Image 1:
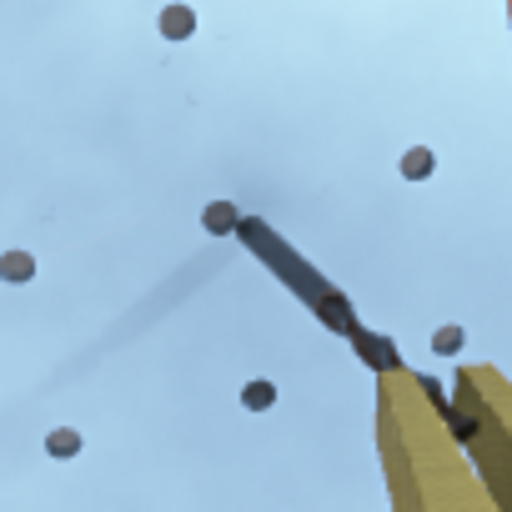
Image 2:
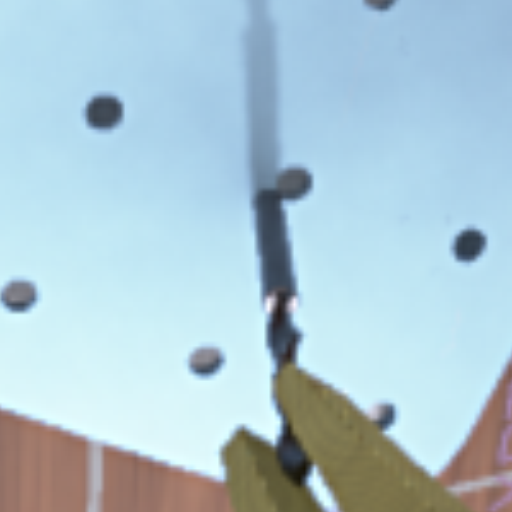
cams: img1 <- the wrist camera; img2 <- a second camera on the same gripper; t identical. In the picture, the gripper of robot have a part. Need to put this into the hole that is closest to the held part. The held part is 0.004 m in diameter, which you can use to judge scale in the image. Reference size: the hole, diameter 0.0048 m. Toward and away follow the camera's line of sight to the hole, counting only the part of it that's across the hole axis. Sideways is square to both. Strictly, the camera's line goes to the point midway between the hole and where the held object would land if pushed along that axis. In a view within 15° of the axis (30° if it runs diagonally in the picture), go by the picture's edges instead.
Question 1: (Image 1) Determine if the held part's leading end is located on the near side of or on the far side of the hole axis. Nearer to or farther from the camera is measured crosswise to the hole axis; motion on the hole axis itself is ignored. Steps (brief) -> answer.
Image 1: leading end at [249, 229], hole at [220, 218]
Image 2: leading end at [267, 202], hole at [294, 183]
Let g be the gap along the axis, d the offset away from image 1's camera, and s the offset to the right in image 1
s ≈ 2.5 mm
In image 1 it looks 2.9 mm out along the axis: 0.36 g + 0.93 d - 0.02 s = 2.9
In image 2 it looks 0.0 mm out along the axis: 0.39 g - 0.62 d + 0.68 s = 0.0
Solving: g = 0.4 mm, d = 3.0 mm
=> far side

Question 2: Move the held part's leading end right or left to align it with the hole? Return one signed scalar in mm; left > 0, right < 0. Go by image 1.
2.5

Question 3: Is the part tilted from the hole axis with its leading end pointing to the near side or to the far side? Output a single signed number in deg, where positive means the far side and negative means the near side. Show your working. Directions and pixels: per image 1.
Leading end at [249, 229]
50 mm back along its center line: [437, 405]
If it were straight, that would be at [349, 402]
The difference has a component of 49.7 px to the far side
At about 8.9 px/mm, that's 49.7 / 8.9 = 5.6 mm
Its rear end leans asin(5.6 / 50) = 6° that way, so its leading end points to the near side
=> -6

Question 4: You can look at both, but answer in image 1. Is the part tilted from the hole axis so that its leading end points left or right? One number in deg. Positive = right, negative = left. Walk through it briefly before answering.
Leading end at [249, 229]
50 mm back along its center line: [437, 405]
If it were straight, that would be at [349, 402]
The difference has a component of 76.9 px right
At about 10.88 px/mm, that's 76.9 / 10.88 = 7.1 mm
Its rear end leans asin(7.1 / 50) = 8° that way, so its leading end points left
=> -8

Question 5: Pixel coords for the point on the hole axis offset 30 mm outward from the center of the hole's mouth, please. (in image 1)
[268, 308]

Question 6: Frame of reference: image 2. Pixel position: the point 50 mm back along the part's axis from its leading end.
[297, 437]

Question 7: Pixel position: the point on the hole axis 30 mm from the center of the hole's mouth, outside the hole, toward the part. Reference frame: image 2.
[355, 272]

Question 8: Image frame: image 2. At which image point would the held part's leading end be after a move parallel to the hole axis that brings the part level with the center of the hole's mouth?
[267, 200]

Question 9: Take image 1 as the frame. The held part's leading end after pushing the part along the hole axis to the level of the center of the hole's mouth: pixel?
[249, 227]

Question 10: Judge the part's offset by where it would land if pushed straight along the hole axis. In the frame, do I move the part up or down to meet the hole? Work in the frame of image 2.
up

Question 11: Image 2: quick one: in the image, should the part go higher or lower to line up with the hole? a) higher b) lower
a

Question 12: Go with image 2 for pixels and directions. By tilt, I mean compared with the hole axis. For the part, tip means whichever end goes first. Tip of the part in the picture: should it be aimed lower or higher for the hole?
lower

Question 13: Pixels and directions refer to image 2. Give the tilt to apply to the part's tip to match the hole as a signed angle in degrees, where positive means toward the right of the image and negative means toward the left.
-7°

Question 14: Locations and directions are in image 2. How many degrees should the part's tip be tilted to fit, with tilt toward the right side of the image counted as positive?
-7°
